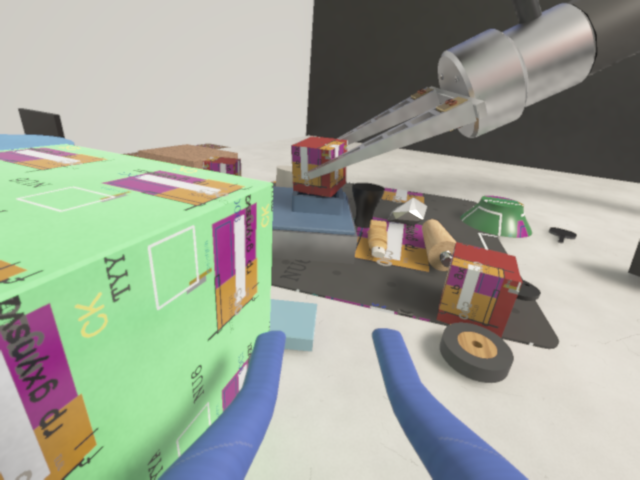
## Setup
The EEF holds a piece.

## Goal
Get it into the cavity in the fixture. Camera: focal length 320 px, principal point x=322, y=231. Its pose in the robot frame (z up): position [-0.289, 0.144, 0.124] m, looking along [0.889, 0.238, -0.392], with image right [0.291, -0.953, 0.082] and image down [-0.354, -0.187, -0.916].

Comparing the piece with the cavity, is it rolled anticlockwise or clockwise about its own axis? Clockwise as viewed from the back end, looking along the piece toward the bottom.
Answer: Clockwise
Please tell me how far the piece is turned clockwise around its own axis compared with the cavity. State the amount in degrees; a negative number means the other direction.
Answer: 24.9
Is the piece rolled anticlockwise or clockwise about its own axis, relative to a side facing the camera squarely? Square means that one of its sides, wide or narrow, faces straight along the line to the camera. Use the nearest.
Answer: Clockwise
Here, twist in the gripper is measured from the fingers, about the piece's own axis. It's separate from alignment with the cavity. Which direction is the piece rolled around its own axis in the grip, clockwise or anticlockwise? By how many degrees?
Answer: 24.9° clockwise
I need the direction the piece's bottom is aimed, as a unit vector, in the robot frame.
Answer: [0.12, -0.05, -0.99]
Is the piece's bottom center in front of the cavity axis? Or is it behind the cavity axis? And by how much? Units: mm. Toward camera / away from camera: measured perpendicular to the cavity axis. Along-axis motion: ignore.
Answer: Unclear from this view: somewhere between 9.0 mm in front and 6.0 mm behind. I'd look again from closer, or from another side.
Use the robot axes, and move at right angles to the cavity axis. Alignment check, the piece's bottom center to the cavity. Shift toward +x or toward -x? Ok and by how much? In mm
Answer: Unclear from this view: probably between 4.0 mm -x and 7.0 mm +x. I'd look again from closer, or from another side.
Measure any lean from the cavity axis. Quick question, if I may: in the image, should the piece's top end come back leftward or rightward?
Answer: It should come back 4.9° rightward.
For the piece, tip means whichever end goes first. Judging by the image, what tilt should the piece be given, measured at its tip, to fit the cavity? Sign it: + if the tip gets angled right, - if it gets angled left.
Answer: -4.9°
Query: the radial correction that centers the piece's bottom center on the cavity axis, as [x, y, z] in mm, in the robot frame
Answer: [3.1, 2.5, 0.0]
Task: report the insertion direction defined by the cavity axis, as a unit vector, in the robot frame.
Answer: [0.00, 0.00, -1.00]
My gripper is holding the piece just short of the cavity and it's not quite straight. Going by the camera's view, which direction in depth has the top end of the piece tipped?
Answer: Toward the camera
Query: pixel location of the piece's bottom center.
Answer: x=320, y=187
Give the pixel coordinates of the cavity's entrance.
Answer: x=318, y=190
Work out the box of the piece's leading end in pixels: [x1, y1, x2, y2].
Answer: [293, 178, 346, 197]
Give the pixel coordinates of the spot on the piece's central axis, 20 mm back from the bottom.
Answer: x=320, y=165
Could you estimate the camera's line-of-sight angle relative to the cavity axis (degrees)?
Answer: 74.1
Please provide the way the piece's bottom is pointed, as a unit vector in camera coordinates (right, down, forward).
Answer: [0.00, 0.88, 0.48]
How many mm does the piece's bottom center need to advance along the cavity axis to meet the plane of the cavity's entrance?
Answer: 4.4 mm
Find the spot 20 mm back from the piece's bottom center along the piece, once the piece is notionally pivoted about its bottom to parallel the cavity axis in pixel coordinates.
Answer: x=322, y=165
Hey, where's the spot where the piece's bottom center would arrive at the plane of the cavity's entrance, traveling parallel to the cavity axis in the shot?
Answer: x=319, y=191
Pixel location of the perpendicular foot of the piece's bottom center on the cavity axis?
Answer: x=318, y=186
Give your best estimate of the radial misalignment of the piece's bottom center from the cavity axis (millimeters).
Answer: 4.0
